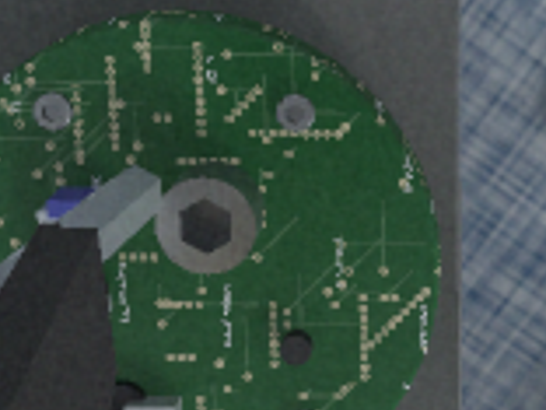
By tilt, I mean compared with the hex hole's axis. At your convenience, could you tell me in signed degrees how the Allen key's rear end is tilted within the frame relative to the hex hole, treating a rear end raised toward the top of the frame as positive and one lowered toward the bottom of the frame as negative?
+3°
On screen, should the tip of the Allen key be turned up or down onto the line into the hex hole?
up
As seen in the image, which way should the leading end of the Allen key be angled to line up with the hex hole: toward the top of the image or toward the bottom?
top
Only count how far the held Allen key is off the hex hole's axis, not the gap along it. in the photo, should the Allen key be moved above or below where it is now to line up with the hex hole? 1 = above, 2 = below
2
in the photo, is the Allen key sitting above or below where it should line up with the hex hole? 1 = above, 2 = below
1
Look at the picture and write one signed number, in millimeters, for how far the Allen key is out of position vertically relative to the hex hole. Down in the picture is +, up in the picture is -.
-7.7 mm
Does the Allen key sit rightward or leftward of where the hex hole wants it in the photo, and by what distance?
Leftward, 6.3 mm
